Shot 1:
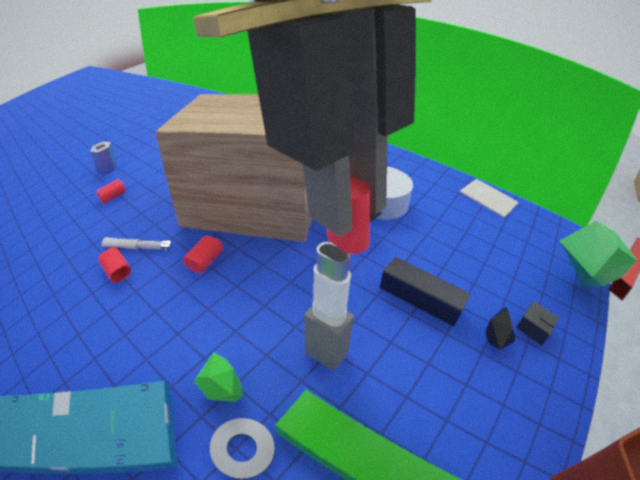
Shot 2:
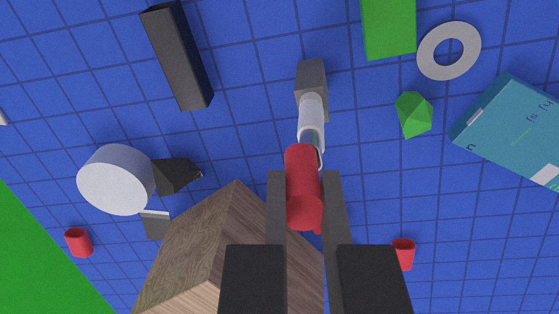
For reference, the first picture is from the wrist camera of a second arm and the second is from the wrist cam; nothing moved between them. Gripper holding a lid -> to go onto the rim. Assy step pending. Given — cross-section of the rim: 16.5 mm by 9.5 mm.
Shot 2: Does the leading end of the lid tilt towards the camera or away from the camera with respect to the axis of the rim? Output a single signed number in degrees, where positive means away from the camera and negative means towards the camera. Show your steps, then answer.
If it were straight, the lid would be seen about 37° from end-on
It's seen about 42° from end-on
Its back end leans 42 - 37 = 5° away from the camera, so its leading end points towards the camera
So: -5
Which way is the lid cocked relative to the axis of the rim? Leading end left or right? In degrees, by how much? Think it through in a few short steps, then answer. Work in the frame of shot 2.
Leading end at (300, 161)
20 mm back along its center line: (302, 195)
If it were straight, that would be at (298, 192)
The difference has a component of 4.5 px right
At about 2.59 px/mm, that's 4.5 / 2.59 = 1.7 mm
Its back end leans asin(1.7 / 20) = 5° that way, so its leading end points left
So: Left, 5°
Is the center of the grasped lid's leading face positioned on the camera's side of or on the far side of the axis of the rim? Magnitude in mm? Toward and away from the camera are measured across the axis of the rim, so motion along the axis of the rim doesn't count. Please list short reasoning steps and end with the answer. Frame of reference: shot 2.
Shot 2: leading end at (300, 161), rim at (310, 158)
Shot 1: leading end at (348, 239), rim at (333, 252)
Let g be the gap along the axis, d the offset away from shot 2's camera, and s the offset to the right in shot 2
s ≈ -4.5 mm
In shot 2 it looks 1.2 mm out along the axis: 0.6 g + 0.8 d + 0.02 s = 1.2
In shot 1 it looks 6.4 mm across the axis (right is positive): -0.71 d - 0.7 s = 6.4
Solving: g = 8.3 mm, d = -4.6 mm
So: Camera's side, 4.6 mm
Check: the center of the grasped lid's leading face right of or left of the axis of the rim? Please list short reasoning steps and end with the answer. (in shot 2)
Leading end at (300, 161), rim at (310, 158)
Gap along the axis ≈ 8.2 mm
Pushed straight on, it lands at (301, 150)
Its miss has a component of 10.0 px left
Scale that way ≈ 2.21 px/mm
Offset = 10.0 / 2.21 = 4.5 mm
So: Left
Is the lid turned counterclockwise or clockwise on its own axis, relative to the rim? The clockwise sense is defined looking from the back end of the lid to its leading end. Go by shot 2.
Clockwise
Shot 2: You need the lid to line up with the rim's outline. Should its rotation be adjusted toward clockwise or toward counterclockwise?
It should be adjusted toward counterclockwise.
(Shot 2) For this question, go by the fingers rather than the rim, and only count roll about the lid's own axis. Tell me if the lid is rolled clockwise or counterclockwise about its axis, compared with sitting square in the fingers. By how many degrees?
Counterclockwise, 2°
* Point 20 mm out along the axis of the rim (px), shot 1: (335, 218)
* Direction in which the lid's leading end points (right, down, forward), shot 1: [0.09, 0.74, 0.67]
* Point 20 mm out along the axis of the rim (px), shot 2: (309, 187)
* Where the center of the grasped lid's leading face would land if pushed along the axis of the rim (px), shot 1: (347, 253)
